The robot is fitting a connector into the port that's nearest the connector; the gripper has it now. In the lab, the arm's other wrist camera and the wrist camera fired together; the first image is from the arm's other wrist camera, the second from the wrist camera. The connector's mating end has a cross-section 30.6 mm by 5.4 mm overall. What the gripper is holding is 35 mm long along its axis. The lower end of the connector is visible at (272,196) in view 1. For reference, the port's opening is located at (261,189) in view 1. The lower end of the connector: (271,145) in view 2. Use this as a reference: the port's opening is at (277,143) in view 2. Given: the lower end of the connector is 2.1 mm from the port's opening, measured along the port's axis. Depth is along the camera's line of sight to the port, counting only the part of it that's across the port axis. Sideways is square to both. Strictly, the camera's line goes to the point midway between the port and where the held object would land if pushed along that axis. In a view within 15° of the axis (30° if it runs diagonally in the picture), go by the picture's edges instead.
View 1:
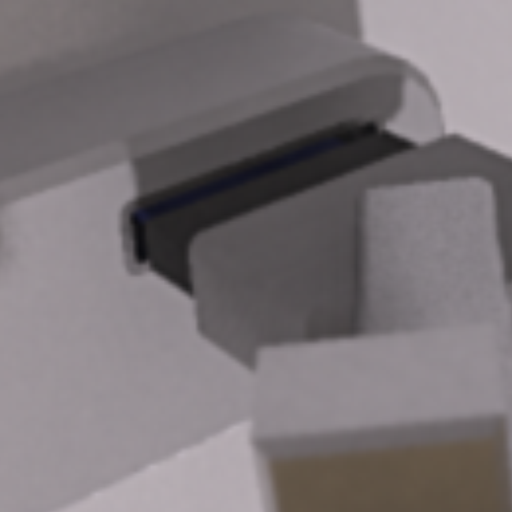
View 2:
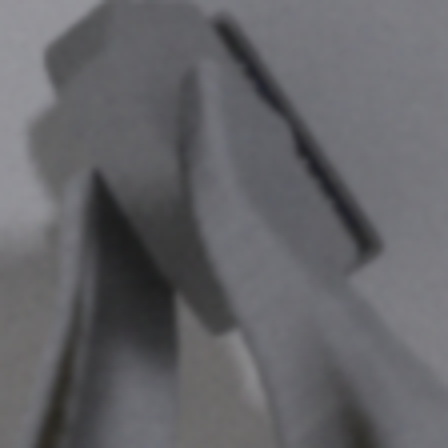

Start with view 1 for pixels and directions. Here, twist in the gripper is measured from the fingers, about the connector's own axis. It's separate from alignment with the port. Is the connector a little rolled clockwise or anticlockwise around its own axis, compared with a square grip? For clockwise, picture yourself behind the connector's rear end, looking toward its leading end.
Clockwise
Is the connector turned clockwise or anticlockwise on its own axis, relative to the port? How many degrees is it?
0.0°
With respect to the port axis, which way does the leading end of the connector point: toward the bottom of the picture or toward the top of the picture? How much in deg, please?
0.1° down
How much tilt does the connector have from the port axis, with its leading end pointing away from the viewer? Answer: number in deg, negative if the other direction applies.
-0.1
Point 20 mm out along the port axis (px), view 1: (381,256)
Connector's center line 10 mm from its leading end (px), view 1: (330,228)
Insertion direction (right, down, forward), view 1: [-0.62, -0.25, 0.75]
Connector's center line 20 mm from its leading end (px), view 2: (200,156)
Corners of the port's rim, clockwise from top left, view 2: (186,48), (224,19), (375,246), (333,274)
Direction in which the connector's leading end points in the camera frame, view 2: [0.46, 0.06, 0.89]
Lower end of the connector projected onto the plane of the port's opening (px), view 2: (277,144)
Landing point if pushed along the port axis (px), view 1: (261,189)
